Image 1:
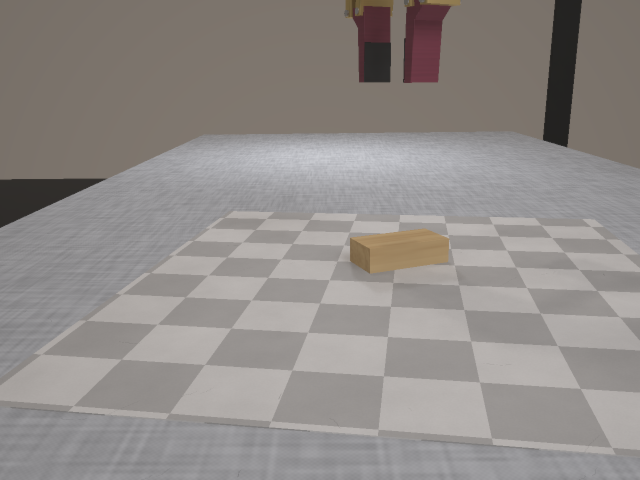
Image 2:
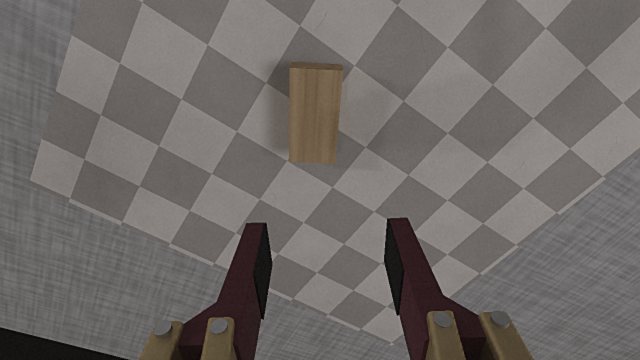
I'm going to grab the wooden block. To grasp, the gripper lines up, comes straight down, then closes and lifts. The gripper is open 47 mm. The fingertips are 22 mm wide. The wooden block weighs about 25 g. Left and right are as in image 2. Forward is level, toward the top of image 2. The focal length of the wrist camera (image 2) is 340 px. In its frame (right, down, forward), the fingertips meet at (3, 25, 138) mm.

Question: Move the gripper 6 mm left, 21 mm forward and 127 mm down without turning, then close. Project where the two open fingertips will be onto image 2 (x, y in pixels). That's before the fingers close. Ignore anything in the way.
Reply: (280, 98) and (348, 96)

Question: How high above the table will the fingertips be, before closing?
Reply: 6 mm

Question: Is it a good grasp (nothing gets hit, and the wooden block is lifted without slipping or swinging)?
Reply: Yes

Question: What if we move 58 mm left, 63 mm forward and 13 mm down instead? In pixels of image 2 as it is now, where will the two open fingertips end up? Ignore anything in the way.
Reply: (92, 79) and (227, 73)

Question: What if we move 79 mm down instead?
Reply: (285, 157) and (363, 154)
